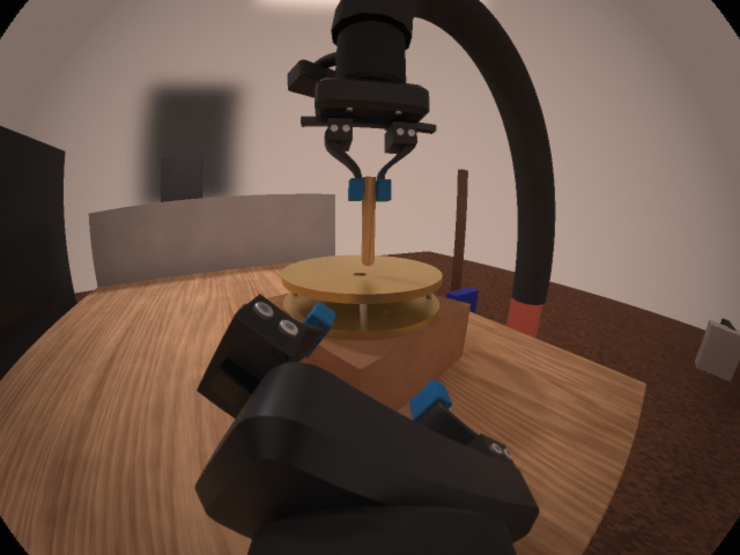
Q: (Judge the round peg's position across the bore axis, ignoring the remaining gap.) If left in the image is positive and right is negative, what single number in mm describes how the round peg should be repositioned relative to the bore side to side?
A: +6.1 mm
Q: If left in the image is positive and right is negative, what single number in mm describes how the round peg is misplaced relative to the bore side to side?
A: -6.1 mm
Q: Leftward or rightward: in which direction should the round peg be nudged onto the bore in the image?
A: Leftward
